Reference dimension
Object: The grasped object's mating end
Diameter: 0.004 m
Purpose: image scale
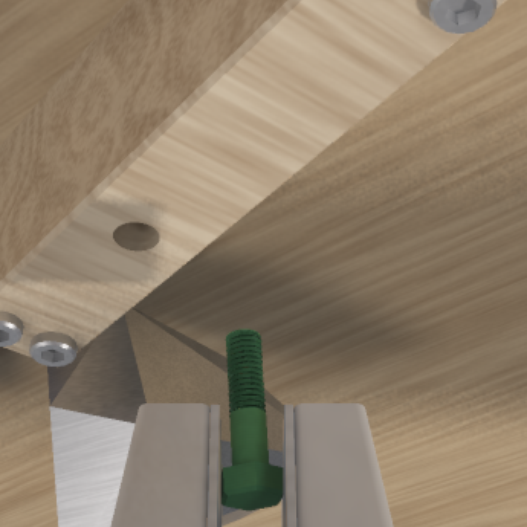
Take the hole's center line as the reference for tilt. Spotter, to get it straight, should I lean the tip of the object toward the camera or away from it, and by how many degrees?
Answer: Away from the camera, 6°
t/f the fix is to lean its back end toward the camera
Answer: true
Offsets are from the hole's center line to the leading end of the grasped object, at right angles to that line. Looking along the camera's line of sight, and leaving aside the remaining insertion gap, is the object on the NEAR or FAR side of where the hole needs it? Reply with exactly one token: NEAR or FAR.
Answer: NEAR
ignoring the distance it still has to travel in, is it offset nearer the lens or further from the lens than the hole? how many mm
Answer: nearer the lens, 2.3 mm
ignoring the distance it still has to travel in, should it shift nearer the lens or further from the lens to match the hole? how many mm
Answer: further from the lens, 2.3 mm
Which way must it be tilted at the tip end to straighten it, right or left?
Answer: right
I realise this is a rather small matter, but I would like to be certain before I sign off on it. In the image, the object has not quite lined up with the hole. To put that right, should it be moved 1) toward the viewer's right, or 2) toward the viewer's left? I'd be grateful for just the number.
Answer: 2
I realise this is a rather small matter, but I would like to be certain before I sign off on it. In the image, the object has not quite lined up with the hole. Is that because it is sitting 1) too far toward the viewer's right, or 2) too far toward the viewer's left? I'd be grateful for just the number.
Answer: 1
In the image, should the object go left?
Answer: Yes
